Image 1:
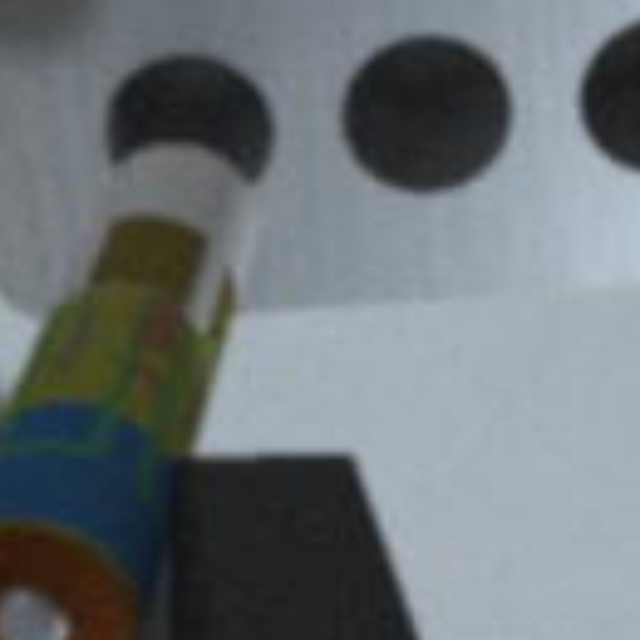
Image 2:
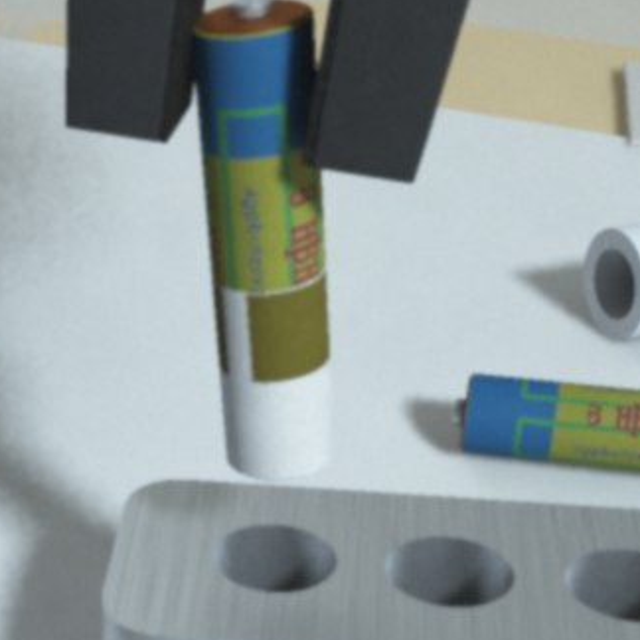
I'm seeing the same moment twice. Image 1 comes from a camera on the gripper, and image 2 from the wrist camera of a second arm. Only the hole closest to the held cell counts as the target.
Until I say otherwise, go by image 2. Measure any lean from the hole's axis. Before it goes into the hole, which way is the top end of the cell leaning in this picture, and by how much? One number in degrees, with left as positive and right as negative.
6°
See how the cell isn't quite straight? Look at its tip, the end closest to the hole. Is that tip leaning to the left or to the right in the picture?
Right
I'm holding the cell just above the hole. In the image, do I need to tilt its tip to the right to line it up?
No
